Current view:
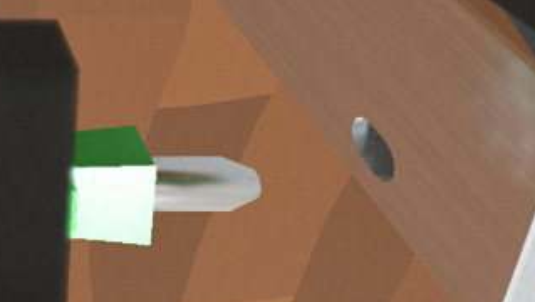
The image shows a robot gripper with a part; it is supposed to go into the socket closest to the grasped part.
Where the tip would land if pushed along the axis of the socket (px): (386,152)
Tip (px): (255,183)
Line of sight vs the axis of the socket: 61.6 degrees
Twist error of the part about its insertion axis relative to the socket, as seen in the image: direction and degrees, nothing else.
counterclockwise 17.8°
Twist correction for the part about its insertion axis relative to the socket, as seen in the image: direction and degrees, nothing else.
clockwise 17.8°
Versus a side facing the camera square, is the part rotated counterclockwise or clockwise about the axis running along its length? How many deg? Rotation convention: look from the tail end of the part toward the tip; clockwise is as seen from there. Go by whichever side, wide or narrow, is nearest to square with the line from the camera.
Clockwise, 29.4 degrees
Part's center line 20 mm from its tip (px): (121,183)
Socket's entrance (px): (372,149)
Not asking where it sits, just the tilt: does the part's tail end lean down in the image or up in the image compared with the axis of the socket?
Up
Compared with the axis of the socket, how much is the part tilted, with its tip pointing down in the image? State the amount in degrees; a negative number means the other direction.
12.6
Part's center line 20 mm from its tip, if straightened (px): (128,213)
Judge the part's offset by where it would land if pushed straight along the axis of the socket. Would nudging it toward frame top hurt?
No
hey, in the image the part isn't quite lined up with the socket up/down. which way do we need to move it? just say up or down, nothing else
up
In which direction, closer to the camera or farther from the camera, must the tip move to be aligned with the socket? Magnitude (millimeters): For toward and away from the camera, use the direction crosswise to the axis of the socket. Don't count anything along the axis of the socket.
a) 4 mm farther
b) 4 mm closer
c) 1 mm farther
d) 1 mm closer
a
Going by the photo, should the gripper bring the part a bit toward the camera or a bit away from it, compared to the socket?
A bit away from the camera, 4 mm.
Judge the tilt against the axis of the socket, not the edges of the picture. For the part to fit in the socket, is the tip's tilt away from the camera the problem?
No
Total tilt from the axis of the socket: 13.1 degrees
